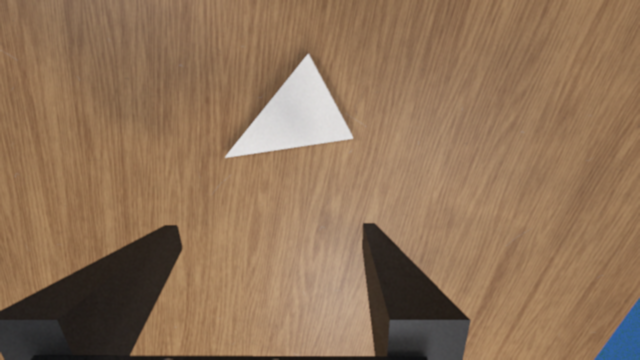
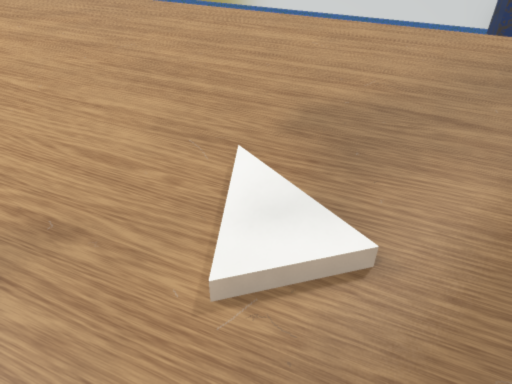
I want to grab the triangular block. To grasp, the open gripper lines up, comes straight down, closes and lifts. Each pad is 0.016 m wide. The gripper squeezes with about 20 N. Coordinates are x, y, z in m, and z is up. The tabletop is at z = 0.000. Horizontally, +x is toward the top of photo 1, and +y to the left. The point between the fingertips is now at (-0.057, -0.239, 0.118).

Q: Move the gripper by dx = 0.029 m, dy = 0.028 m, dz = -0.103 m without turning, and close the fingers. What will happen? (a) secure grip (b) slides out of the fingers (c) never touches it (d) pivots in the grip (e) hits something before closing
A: c

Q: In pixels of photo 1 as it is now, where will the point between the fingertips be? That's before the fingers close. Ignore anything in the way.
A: (254, 136)

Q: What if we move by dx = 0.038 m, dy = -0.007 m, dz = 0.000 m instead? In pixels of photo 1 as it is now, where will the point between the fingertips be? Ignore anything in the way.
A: (280, 174)

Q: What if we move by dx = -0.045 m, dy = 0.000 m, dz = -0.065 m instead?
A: (286, 238)

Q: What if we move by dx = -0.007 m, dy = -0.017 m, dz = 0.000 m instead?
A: (301, 246)

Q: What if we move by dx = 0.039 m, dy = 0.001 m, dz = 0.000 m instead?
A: (264, 172)

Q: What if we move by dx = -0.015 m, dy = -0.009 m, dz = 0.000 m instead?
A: (287, 257)

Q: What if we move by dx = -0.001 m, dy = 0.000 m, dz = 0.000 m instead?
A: (270, 237)

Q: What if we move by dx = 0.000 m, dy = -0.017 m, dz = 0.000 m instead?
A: (300, 236)

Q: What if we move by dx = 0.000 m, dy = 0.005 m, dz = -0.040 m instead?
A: (271, 203)
